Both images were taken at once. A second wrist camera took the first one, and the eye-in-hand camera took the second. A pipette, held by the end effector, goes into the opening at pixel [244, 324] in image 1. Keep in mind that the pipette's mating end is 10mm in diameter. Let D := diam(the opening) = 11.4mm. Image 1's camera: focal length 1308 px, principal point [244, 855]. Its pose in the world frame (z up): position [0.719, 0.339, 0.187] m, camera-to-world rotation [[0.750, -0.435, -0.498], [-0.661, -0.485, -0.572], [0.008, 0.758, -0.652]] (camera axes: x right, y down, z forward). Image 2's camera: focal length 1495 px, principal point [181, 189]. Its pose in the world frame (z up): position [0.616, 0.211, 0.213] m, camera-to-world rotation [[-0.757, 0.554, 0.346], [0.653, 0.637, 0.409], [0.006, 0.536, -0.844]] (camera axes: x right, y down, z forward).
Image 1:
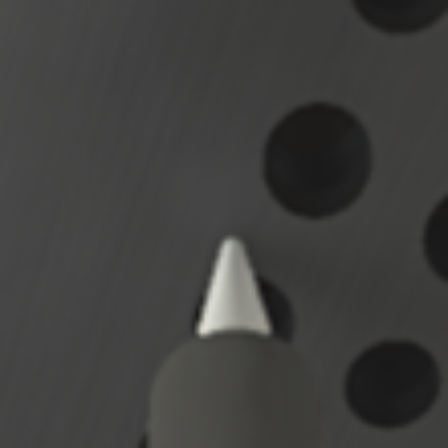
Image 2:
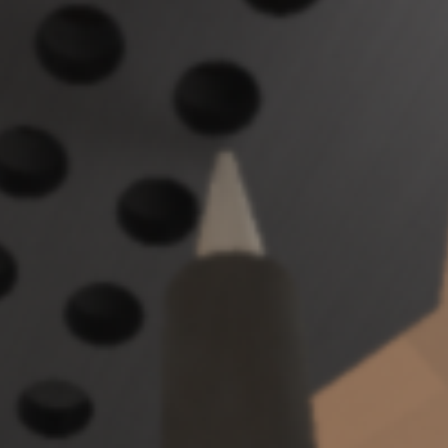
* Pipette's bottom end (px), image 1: [232, 248]
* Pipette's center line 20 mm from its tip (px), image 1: [234, 342]
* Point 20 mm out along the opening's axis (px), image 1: [246, 421]
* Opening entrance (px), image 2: [216, 99]
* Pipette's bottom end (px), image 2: [224, 157]
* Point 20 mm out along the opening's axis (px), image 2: [221, 182]
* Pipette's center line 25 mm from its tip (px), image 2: [230, 269]
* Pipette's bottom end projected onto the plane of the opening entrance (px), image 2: [224, 157]
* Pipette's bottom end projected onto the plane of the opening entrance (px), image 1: [232, 247]
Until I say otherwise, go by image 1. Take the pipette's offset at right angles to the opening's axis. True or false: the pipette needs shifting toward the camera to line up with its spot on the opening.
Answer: False
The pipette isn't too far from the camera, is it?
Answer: No, it isn't.
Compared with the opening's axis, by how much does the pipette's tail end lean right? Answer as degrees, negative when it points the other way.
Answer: 0
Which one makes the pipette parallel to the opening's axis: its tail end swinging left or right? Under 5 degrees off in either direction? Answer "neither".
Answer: neither
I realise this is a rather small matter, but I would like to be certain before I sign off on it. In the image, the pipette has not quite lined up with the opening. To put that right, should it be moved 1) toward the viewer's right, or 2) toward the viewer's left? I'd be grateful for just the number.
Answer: 1
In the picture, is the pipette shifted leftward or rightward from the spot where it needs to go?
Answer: It's shifted leftward.
